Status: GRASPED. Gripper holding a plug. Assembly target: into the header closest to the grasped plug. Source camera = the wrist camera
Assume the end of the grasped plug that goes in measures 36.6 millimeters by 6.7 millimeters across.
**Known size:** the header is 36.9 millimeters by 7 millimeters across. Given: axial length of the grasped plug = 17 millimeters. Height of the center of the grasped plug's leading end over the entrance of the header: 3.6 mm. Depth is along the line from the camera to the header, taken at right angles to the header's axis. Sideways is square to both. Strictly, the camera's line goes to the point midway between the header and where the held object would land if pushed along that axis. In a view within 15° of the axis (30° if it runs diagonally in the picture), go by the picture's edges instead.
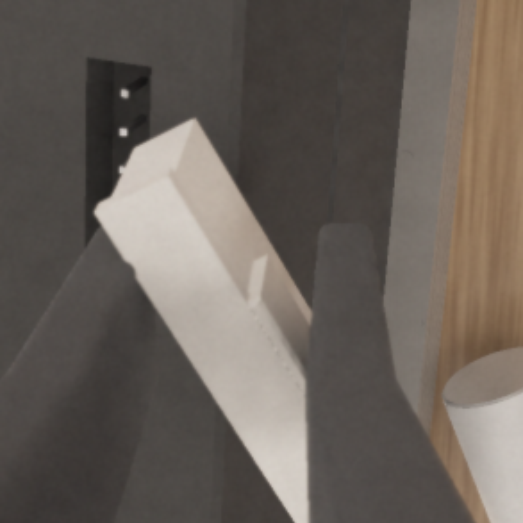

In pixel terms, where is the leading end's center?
(258, 284)
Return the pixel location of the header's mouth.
(115, 231)
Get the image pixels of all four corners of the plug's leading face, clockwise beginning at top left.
(135, 147), (195, 117), (372, 411), (315, 436)
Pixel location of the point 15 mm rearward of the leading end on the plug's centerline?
(244, 359)
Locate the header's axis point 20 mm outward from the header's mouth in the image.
(25, 310)
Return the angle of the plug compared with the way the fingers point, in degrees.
0°
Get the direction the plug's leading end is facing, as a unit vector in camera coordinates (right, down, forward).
[0.00, -0.36, 0.93]
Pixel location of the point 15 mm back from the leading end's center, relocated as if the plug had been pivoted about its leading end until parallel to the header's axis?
(205, 350)
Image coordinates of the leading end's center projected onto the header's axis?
(101, 244)
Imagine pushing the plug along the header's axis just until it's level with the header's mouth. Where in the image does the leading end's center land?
(269, 270)
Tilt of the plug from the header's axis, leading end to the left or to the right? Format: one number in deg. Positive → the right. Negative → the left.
-12
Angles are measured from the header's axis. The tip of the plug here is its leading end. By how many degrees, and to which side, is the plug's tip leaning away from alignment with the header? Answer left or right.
12 degrees, left
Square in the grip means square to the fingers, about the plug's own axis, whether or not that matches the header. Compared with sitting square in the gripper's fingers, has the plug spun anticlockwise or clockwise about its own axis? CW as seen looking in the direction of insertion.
anticlockwise
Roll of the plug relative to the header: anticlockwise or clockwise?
anticlockwise
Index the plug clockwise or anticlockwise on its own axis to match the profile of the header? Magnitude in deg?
clockwise, 32°
